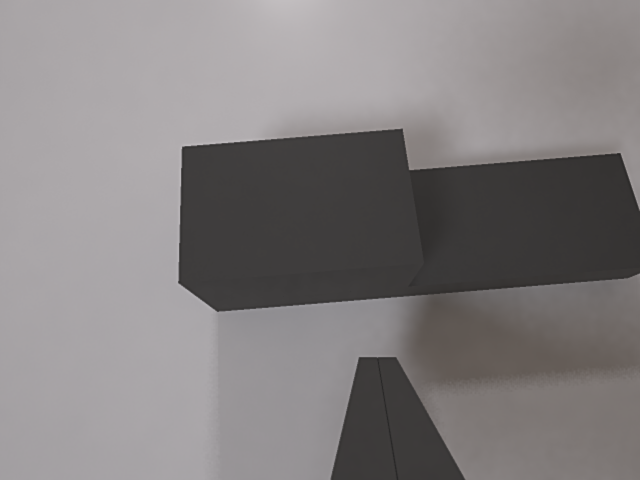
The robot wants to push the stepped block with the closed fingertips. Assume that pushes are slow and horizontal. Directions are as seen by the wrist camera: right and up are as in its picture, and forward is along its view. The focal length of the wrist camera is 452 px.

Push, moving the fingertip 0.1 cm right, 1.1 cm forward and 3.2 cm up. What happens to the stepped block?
It slides along with almost no turn.

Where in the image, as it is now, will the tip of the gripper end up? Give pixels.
[375, 241]

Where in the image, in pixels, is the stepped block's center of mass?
[371, 227]
